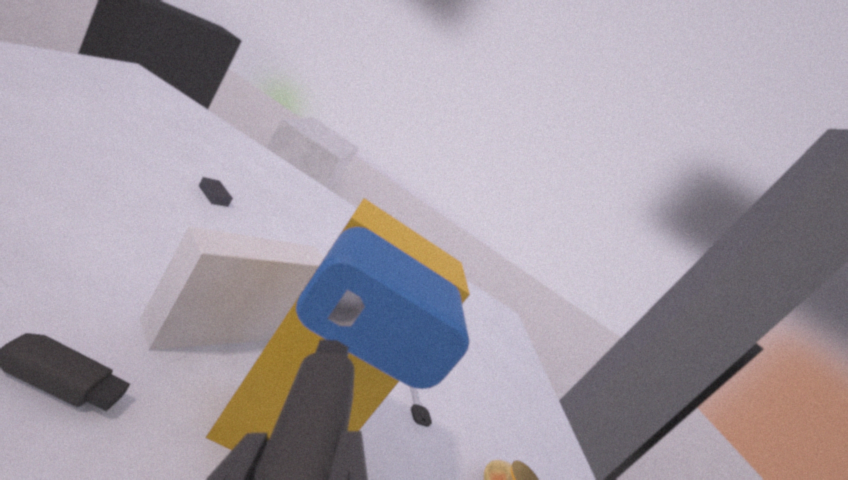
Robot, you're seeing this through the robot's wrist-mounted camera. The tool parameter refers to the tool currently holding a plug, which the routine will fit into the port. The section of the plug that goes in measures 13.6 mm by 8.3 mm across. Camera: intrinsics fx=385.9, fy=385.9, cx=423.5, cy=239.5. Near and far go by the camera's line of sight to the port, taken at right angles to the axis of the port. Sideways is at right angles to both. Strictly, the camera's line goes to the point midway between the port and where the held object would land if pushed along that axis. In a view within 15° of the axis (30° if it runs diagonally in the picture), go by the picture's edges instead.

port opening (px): (347, 310)
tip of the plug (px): (333, 360)
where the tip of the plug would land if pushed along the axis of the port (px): (349, 315)
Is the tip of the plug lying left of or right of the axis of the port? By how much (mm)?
right, 1.2 mm
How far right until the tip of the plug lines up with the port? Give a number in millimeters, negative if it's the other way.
-1.2
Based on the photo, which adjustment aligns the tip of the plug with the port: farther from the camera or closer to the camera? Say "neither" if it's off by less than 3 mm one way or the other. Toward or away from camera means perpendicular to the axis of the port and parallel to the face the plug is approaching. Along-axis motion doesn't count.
neither
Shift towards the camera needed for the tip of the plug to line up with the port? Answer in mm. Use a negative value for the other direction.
1.6
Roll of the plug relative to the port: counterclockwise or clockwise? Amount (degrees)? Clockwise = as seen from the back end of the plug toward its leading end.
counterclockwise, 30°
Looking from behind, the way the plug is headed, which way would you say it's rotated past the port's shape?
Counterclockwise.
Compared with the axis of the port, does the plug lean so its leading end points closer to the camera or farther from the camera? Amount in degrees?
farther, 4°
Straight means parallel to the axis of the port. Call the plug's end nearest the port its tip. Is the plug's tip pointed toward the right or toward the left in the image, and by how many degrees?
Toward the left, 2°
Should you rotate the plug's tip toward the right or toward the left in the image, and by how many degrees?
Toward the right, 2°
